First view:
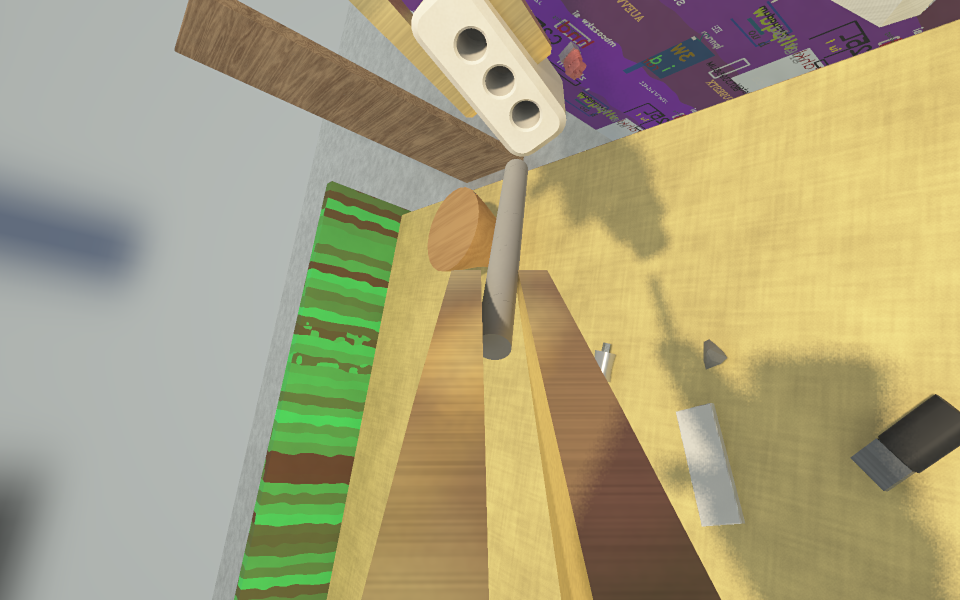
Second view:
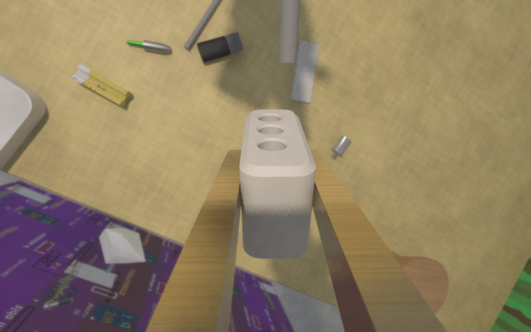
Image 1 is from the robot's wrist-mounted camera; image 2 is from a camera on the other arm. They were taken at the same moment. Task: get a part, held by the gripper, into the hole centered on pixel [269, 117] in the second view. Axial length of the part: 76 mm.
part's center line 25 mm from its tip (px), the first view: [511, 211]
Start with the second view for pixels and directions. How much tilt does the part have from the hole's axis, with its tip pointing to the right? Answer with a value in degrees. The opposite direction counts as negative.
-0.4
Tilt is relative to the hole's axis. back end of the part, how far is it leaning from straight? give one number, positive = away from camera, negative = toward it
-2.1°
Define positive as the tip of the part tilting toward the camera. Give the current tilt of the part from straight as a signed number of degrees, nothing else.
-2.1
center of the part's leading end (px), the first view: [516, 169]
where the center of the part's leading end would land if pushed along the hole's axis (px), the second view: [285, 113]
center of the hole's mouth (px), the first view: [525, 115]
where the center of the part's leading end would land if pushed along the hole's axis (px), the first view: [518, 139]
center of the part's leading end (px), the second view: [287, 61]
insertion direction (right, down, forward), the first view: [0.09, -0.66, 0.75]
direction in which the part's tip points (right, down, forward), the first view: [0.11, -0.64, 0.76]
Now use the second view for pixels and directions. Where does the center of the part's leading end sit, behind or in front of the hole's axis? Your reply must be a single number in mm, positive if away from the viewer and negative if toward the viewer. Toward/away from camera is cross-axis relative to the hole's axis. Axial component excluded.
5
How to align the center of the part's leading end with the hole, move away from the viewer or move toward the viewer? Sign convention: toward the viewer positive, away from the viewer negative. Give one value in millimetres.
5
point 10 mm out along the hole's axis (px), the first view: [525, 128]
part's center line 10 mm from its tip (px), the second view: [288, 33]
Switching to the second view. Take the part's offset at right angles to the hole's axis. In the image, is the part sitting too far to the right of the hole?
Yes
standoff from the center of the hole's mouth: 21 mm
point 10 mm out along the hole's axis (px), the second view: [270, 93]
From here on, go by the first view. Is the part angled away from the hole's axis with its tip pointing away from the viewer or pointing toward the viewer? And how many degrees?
away, 1.5 degrees
